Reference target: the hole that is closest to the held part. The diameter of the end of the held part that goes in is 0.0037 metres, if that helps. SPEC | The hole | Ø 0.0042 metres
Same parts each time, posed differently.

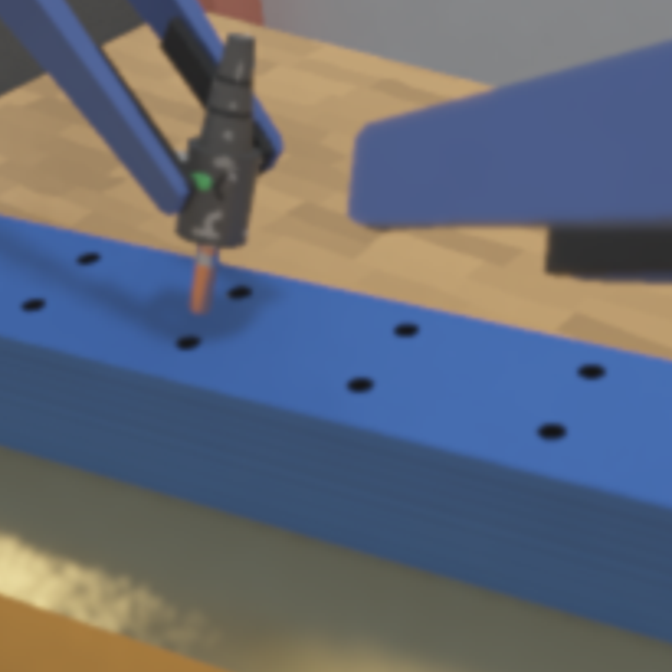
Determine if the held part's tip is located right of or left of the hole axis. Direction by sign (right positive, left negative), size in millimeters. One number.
3
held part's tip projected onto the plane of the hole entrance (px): (203, 334)
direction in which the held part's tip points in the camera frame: [-0.18, 0.92, 0.36]
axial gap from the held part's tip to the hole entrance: 5 mm

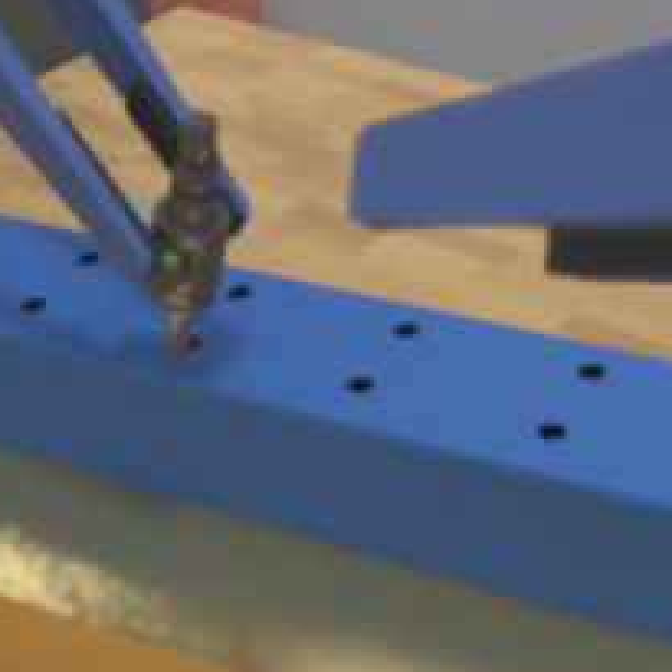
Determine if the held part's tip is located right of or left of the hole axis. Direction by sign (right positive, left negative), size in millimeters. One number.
-2
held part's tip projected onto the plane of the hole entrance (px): (176, 353)
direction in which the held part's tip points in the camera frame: [-0.16, 0.73, 0.67]
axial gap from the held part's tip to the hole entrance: 1 mm

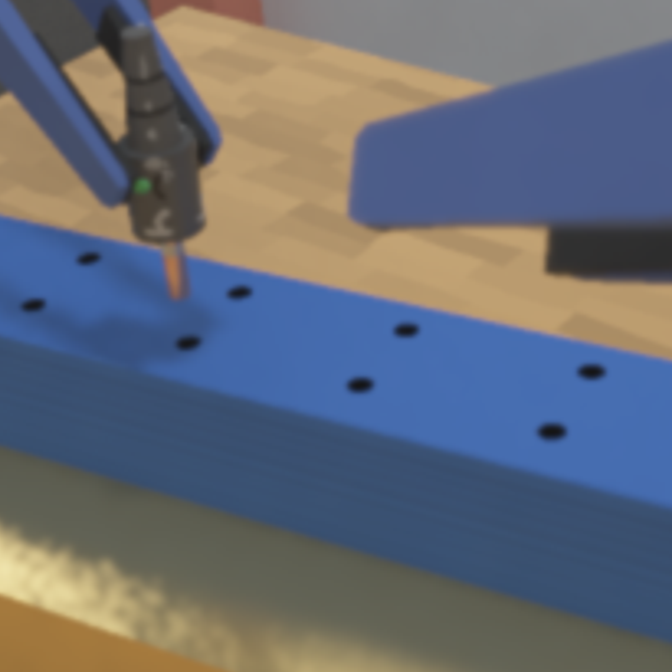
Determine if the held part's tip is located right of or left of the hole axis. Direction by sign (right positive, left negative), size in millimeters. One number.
0
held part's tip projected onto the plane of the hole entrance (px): (188, 342)
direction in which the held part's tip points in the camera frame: [0.08, 0.82, 0.57]
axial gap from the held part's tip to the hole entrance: 9 mm

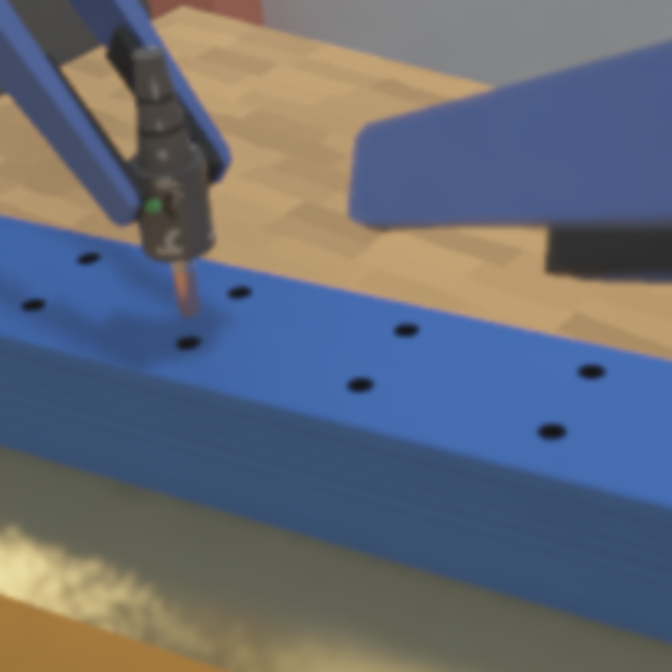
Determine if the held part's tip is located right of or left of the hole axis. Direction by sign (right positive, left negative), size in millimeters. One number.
1
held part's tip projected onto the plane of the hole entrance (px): (195, 340)
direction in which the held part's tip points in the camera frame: [0.08, 0.82, 0.57]
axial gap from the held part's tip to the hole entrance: 6 mm

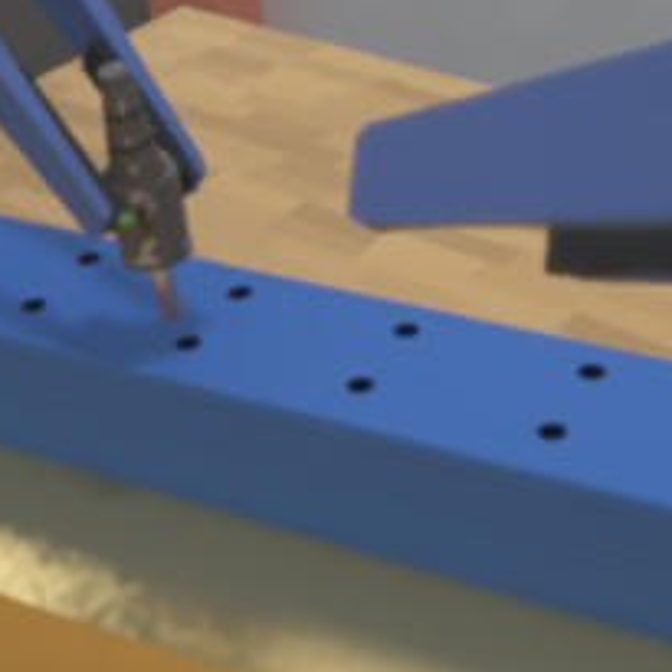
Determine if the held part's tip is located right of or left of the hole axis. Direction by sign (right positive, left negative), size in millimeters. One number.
-2
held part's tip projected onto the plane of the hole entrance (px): (176, 335)
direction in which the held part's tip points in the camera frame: [0.12, 0.77, 0.63]
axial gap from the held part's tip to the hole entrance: 4 mm
